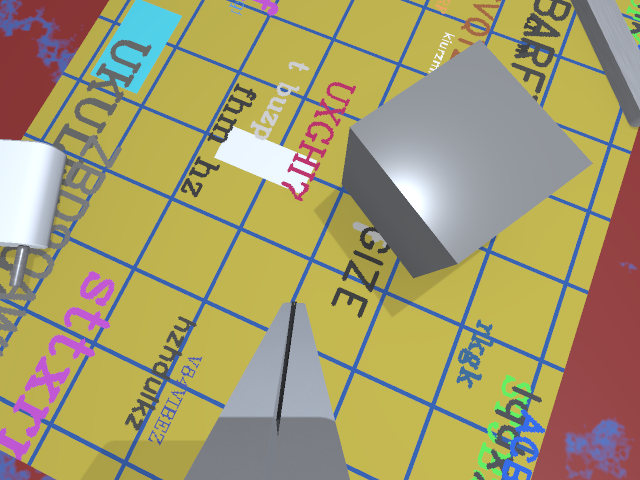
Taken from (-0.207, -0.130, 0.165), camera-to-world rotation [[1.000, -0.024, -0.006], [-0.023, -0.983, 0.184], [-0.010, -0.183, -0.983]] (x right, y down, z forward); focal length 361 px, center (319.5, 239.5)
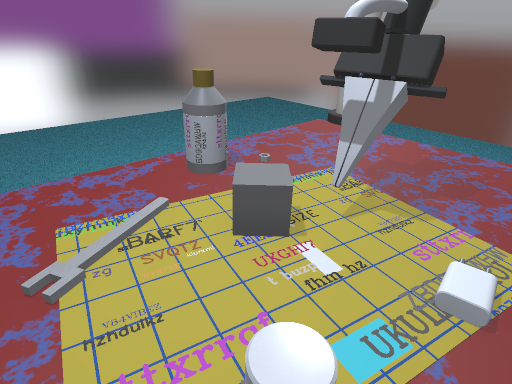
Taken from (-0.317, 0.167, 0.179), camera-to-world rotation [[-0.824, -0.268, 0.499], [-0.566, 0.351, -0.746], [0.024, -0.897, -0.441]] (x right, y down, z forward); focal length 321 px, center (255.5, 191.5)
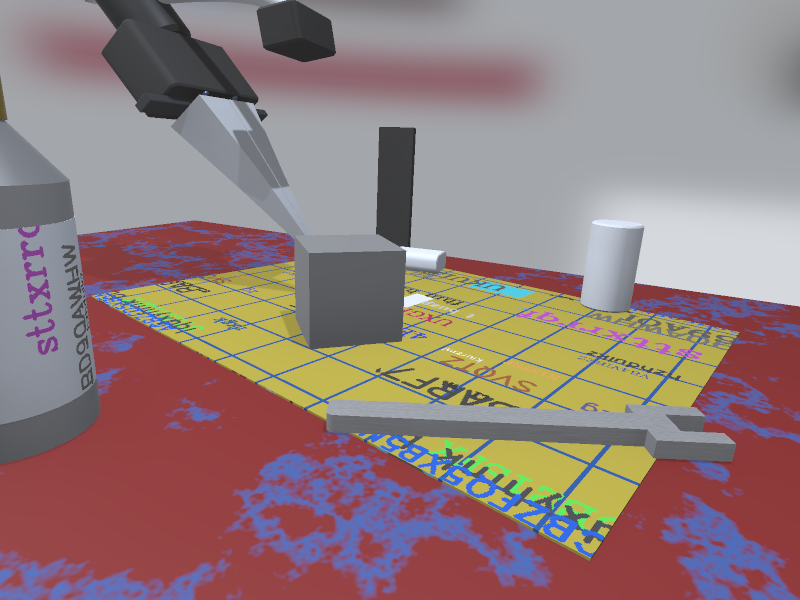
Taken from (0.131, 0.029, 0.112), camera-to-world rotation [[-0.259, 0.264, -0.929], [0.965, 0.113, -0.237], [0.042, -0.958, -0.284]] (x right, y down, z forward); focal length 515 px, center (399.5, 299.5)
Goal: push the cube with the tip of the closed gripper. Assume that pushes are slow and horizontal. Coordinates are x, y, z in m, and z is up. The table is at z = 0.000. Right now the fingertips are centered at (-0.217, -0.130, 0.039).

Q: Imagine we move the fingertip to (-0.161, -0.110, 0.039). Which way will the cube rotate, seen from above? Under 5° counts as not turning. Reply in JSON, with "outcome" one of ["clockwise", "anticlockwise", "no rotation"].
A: {"outcome": "anticlockwise"}

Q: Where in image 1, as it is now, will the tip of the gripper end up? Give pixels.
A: (450, 246)

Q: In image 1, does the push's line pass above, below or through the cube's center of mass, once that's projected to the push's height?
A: Below it

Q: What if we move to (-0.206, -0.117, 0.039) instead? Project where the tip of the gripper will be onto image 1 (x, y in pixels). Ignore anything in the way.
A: (325, 269)

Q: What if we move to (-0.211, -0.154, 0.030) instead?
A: (313, 374)
